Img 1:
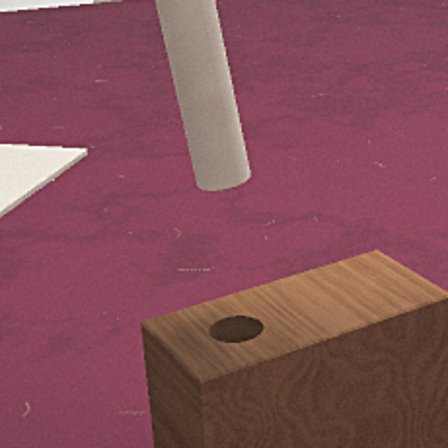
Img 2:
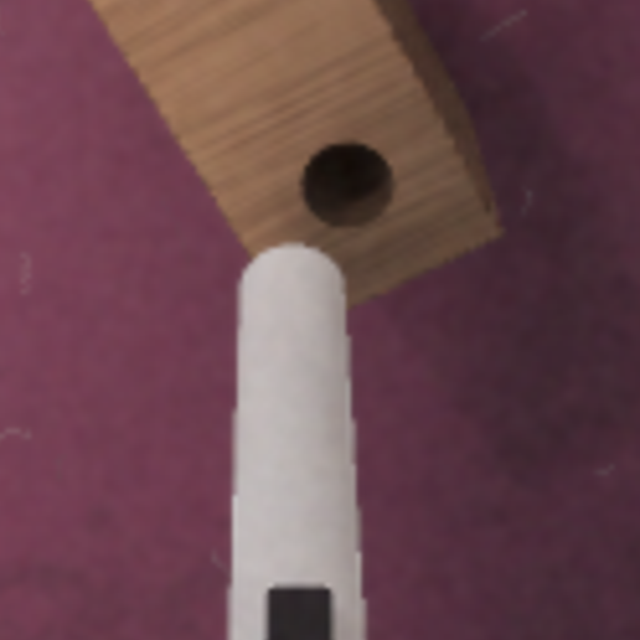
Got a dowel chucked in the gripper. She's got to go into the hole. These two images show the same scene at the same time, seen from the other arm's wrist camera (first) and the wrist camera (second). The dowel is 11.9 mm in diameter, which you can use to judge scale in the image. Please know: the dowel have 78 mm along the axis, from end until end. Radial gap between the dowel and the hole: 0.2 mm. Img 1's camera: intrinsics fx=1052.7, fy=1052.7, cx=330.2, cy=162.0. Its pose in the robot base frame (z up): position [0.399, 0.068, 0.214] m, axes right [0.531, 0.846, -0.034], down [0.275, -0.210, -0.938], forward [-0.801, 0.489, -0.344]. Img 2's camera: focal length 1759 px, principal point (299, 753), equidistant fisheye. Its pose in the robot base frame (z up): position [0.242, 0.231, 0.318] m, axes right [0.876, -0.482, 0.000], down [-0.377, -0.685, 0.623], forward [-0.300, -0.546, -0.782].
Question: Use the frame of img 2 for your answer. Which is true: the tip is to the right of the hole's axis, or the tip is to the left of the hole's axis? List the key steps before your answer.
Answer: Tip at (292, 290), hole at (347, 185)
Gap along the axis ≈ 33.2 mm
Pushed straight in, it lands at (293, 190)
Its miss has a component of 54.6 px to the left
Scale that way ≈ 7.65 px/mm
Offset = 54.6 / 7.65 = 7.1 mm
Answer: left
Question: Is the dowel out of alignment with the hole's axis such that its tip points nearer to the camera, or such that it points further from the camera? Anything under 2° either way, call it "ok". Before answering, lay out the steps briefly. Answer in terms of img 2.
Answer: Tip at (292, 290)
50 mm back along its center line: (296, 569)
If it were straight, that would be at (290, 511)
The difference has a component of 60.3 px further from the camera
At about 9.35 px/mm, that's 60.3 / 9.35 = 6.4 mm
Its back end leans asin(6.4 / 50) = 7° that way, so its tip points nearer to the camera
Answer: nearer
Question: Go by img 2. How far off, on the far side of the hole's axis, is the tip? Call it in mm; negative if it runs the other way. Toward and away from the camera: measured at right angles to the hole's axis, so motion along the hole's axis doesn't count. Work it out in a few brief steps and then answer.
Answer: Img 2: tip at (292, 290), hole at (347, 185)
Img 1: tip at (223, 179), hole at (236, 328)
Let g be the gap along the axis, d the offset away from img 2's camera, and s the offset to the right in img 2
s ≈ -7.1 mm
In img 2 it looks 11.6 mm out along the axis: 0.34 g + 0.94 d + 0.04 s = 11.6
In img 1 it looks 32.6 mm out along the axis: 0.88 g + 0.01 d - 0.48 s = 32.6
Solving: g = 33.2 mm, d = 0.6 mm
Answer: 0.6
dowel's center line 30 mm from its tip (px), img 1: (195, 48)
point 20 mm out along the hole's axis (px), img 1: (230, 247)
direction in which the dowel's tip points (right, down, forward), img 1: [0.16, 0.92, 0.36]
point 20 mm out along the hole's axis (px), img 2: (351, 241)
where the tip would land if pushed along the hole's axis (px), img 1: (233, 314)
